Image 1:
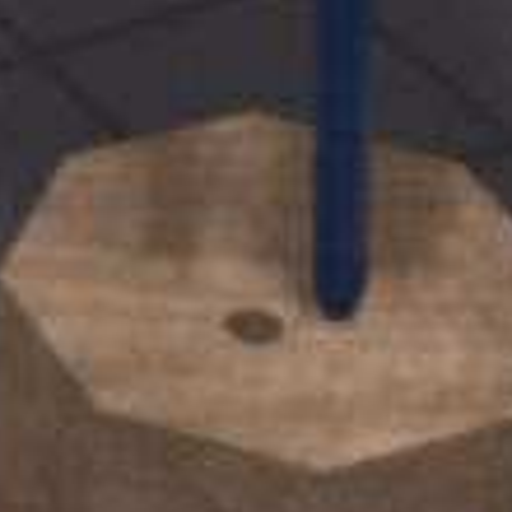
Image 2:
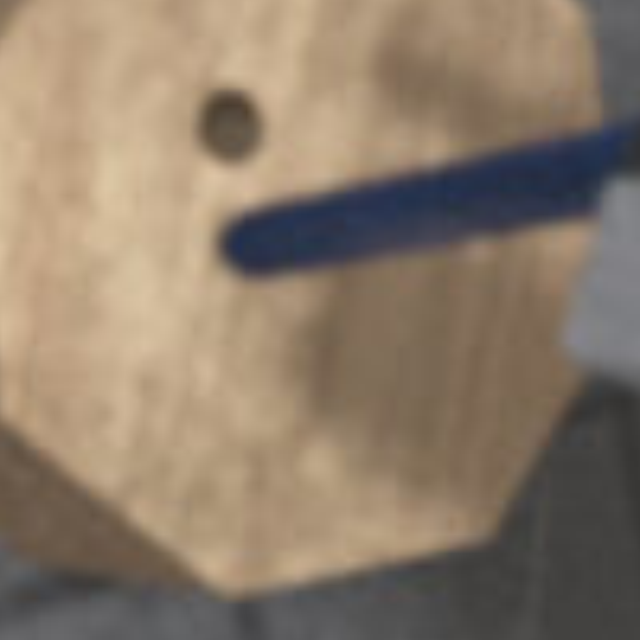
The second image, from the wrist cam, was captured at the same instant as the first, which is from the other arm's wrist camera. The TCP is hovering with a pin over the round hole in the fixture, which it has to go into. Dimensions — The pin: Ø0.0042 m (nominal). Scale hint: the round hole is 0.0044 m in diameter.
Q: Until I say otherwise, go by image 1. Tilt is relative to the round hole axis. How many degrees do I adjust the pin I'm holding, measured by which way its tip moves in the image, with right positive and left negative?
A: -5°
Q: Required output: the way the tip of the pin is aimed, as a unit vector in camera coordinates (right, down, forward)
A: [0.04, 0.86, 0.50]
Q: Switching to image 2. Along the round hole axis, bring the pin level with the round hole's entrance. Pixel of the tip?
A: (231, 248)
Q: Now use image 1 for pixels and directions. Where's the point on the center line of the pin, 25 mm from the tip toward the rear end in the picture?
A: (343, 37)
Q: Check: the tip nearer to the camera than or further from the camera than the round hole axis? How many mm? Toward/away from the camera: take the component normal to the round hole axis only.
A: further, 2.7 mm
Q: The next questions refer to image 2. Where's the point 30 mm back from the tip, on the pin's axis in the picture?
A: (554, 181)
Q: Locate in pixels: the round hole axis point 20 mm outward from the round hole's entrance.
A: (423, 105)
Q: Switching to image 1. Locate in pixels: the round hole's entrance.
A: (254, 326)
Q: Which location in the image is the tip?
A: (339, 313)
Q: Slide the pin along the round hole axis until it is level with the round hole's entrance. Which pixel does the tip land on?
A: (338, 315)
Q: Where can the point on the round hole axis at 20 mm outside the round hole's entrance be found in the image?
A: (280, 108)
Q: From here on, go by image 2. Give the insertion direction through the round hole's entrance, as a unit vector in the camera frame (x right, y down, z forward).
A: [-0.39, 0.05, 0.92]
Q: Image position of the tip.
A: (233, 248)
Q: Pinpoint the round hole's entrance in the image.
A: (231, 127)
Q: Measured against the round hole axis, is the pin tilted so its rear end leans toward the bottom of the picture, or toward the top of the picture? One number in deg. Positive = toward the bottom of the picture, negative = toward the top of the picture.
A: -5
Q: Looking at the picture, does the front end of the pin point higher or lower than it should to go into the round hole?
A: lower
